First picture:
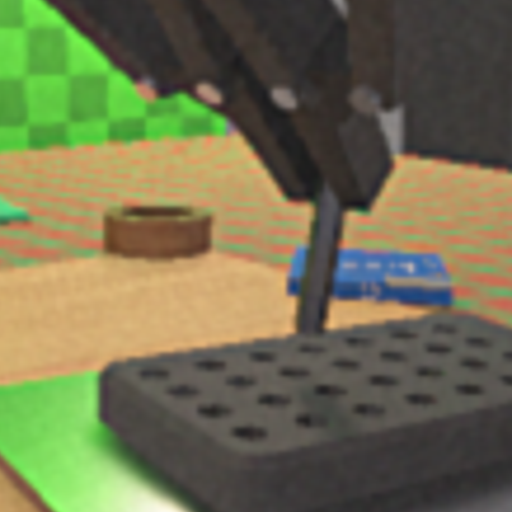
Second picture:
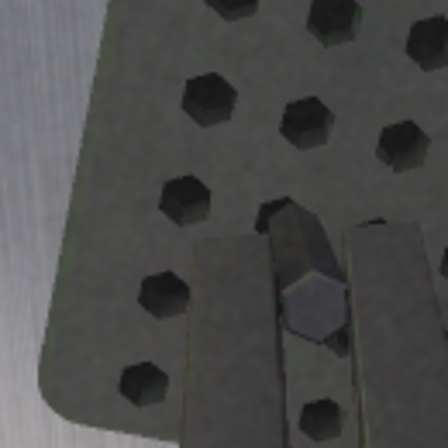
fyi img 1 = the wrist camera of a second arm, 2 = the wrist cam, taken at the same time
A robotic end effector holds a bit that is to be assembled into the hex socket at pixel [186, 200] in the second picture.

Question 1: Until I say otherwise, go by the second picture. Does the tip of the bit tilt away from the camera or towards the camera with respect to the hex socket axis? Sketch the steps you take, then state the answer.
Tip at [293, 229]
30 mm back along its center line: [310, 287]
If it were straight, that would be at [303, 348]
The difference has a component of 58.1 px towards the camera
At about 10.39 px/mm, that's 58.1 / 10.39 = 5.6 mm
Its rear end leans asin(5.6 / 30) = 11° that way, so its tip points away from the camera
So: away
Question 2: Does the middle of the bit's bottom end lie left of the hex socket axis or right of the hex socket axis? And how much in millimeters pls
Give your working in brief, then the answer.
Tip at [293, 229], hex socket at [186, 200]
Gap along the axis ≈ 7.6 mm
Pushed straight in, it lands at [291, 207]
Its miss has a component of 105.7 px right
Scale that way ≈ 8.6 px/mm
Offset = 105.7 / 8.6 = 12.3 mm
So: right, 12.3 mm
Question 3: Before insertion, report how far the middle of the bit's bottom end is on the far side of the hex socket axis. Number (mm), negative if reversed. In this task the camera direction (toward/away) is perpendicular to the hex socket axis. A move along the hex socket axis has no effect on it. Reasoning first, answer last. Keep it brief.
The second picture: tip at [293, 229], hex socket at [186, 200]
The first picture: tip at [308, 333], hex socket at [262, 356]
Let g be the gap along the axis, d the offset away from the second picture's camera, and s the offset to the right in the second picture
s ≈ 12.3 mm
In the second picture it looks 1.2 mm out along the axis: 0.33 g + 0.94 d - 0.12 s = 1.2
In the first picture it looks 4.7 mm out along the axis: 0.96 g - 0.21 d - 0.21 s = 4.7
Solving: g = 7.6 mm, d = 0.2 mm
So: 0.2
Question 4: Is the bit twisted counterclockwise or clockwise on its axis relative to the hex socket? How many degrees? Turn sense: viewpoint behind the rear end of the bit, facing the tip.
counterclockwise, 19 degrees
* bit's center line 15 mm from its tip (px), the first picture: [322, 255]
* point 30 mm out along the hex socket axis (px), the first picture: [267, 207]
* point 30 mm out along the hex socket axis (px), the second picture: [169, 305]
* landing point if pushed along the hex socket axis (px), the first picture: [306, 372]
